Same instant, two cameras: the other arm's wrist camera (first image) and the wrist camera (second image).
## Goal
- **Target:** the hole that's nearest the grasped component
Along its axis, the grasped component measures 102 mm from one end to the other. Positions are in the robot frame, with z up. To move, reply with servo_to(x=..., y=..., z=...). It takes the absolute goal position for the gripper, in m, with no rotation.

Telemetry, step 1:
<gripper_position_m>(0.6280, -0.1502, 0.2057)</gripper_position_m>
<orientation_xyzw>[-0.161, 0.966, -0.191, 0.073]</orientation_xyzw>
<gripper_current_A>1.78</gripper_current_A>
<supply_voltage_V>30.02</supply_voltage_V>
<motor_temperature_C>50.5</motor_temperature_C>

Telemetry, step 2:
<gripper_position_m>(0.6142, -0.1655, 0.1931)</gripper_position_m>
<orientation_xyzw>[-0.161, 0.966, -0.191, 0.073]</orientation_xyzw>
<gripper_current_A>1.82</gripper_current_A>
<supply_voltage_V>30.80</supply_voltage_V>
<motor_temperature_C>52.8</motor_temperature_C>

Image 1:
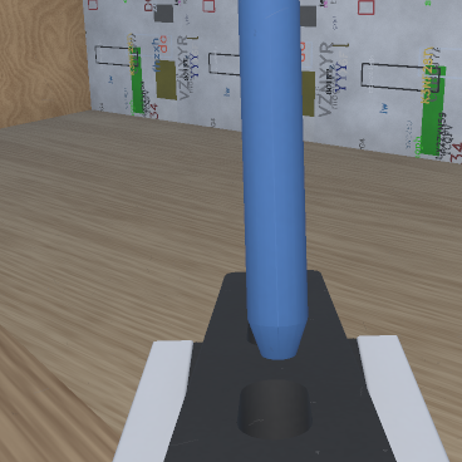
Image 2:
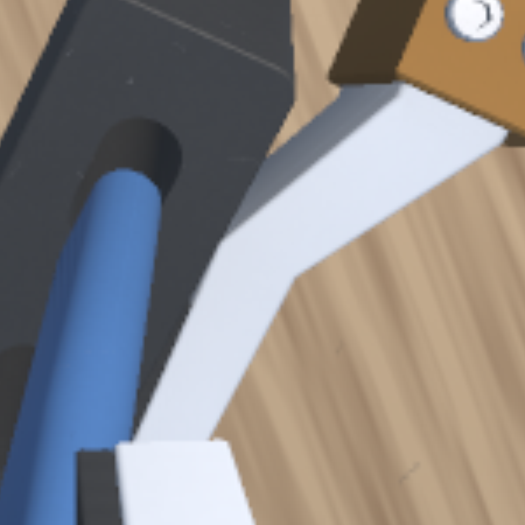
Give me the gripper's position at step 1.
(0.6280, -0.1502, 0.2057)
